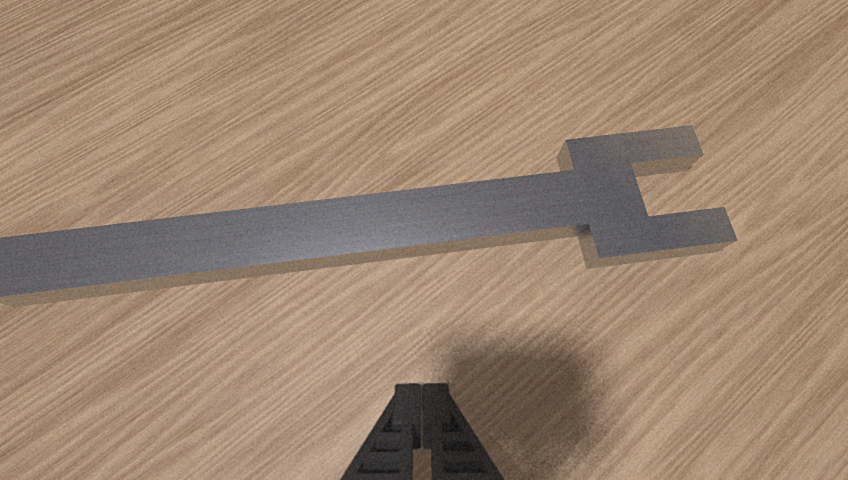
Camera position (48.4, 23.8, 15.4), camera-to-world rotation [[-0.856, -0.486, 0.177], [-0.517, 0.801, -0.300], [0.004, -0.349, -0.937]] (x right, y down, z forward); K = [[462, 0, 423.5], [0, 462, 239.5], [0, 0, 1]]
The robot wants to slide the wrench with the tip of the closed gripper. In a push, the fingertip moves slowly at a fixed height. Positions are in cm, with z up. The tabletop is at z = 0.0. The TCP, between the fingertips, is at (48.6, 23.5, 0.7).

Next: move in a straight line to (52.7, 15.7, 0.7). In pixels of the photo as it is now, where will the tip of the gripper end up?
(437, 144)

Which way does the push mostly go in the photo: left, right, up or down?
up

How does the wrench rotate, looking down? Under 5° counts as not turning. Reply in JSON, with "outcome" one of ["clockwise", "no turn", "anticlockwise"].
{"outcome": "anticlockwise"}

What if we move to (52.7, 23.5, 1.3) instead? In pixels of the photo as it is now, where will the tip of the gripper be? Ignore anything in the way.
(307, 322)

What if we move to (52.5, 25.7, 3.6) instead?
(238, 390)
